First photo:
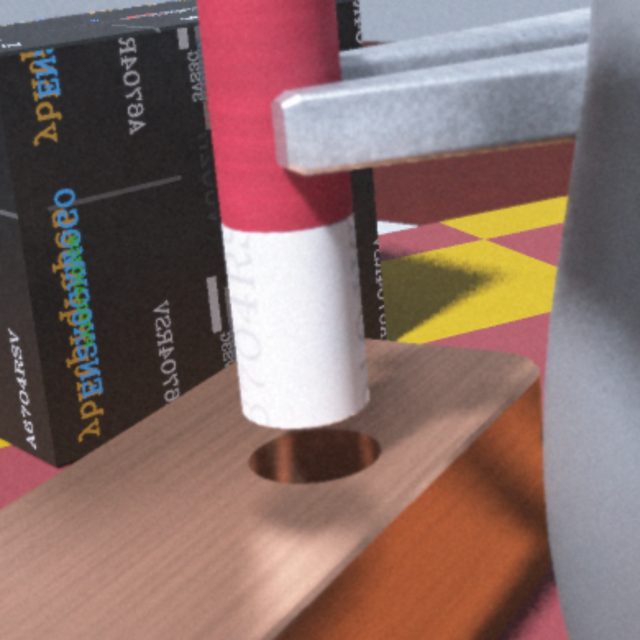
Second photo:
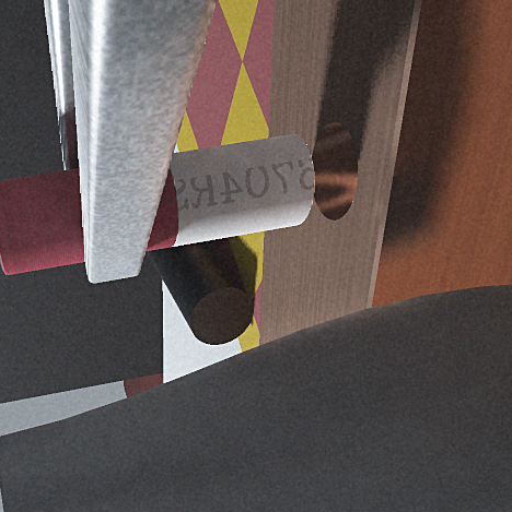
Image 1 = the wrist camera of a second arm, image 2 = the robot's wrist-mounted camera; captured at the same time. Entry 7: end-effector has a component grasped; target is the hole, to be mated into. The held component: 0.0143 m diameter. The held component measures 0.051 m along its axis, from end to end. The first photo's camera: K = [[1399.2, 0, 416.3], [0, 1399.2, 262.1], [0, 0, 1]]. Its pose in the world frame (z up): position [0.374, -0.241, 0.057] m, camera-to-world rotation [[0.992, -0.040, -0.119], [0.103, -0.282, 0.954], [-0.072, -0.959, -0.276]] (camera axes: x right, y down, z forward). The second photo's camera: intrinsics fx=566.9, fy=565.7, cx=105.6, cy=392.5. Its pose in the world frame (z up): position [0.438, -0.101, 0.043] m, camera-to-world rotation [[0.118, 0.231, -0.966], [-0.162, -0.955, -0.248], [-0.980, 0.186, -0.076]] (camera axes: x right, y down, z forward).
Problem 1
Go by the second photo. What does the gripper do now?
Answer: It's lined up and straight, so push it straight in.
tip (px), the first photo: (306, 405)
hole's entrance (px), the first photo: (315, 455)
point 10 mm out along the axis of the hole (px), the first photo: (307, 373)
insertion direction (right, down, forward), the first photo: [0.07, 0.96, 0.28]
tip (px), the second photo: (295, 180)
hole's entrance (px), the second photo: (332, 172)
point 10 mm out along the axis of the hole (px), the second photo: (274, 182)
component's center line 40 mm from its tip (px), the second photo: (57, 220)
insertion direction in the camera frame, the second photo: [0.98, -0.19, 0.08]
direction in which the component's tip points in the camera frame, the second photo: [0.98, -0.19, 0.08]
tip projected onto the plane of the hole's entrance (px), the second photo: (331, 174)
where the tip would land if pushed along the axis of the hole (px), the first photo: (311, 456)
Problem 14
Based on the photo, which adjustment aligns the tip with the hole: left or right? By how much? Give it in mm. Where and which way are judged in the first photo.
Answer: right, 0.4 mm
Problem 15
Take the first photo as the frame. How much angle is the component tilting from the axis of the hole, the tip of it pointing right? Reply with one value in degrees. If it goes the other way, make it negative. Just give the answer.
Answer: 0
